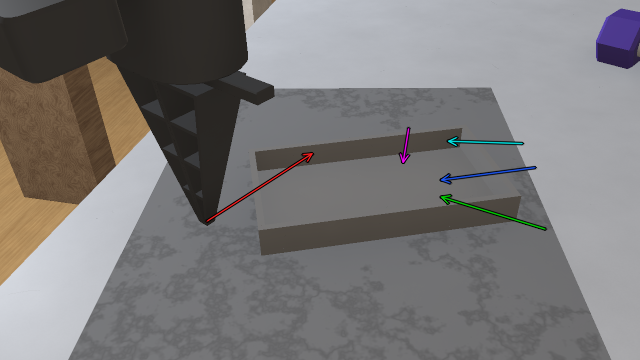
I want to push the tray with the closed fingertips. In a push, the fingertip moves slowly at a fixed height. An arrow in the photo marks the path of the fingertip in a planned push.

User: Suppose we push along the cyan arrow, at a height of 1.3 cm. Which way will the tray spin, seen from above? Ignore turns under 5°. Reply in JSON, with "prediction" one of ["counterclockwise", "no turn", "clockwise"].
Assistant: {"prediction": "counterclockwise"}
